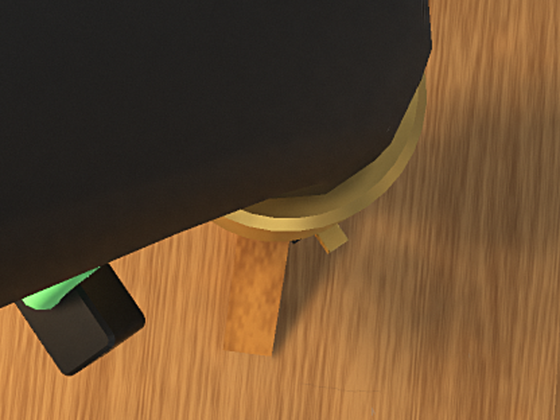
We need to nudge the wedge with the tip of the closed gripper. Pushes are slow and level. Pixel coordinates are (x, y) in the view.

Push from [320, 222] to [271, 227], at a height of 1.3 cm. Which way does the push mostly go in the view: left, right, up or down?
left

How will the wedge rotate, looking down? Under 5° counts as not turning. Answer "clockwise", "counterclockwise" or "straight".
counterclockwise
